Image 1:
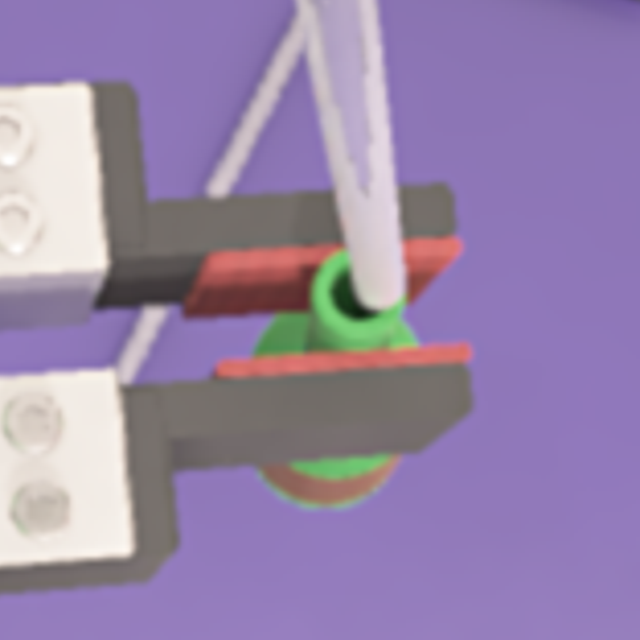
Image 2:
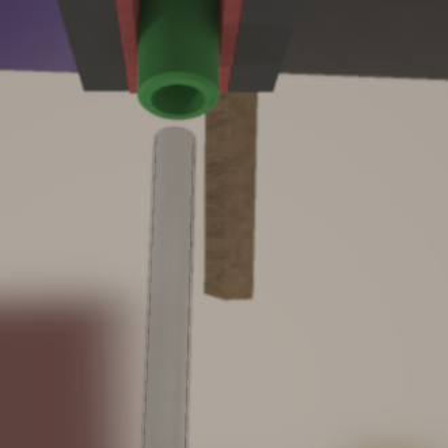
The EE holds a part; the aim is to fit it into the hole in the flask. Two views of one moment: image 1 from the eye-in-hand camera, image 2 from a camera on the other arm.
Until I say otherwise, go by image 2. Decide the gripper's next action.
Tilt the part's tail end 6° farther from the camera, pivoting on its tip. Move the part 1.6 mm closer to the camera. Then push it straight in.
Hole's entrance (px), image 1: (359, 291)
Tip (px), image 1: (379, 283)
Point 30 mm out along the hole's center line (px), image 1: (383, 197)
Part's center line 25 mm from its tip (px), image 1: (369, 214)
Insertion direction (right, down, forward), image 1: [0.02, -0.01, 1.00]
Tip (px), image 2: (174, 139)
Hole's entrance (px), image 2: (178, 100)
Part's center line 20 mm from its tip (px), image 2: (168, 321)
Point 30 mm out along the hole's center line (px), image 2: (174, 389)
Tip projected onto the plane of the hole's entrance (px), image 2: (175, 108)
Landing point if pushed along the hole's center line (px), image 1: (377, 293)
